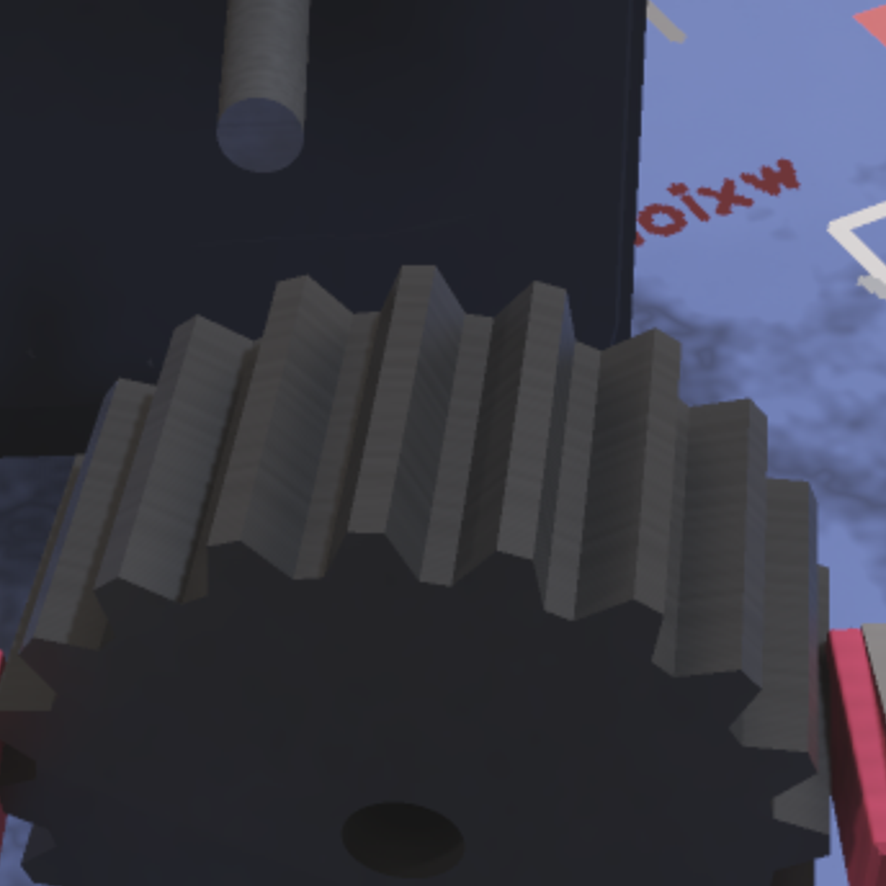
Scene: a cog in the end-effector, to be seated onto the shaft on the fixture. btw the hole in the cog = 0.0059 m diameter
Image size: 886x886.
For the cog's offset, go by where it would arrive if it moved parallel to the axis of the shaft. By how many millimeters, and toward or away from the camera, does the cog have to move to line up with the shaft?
3 mm away from the camera.

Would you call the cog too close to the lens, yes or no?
Yes

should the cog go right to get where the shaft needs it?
no

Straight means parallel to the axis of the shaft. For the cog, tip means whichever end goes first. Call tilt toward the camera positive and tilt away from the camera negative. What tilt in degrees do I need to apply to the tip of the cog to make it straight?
+2°

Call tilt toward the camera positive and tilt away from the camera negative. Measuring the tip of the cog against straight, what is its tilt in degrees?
-2°

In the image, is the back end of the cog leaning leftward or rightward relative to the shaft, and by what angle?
Leftward, 7°

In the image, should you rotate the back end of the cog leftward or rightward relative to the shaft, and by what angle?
Rightward, 7°
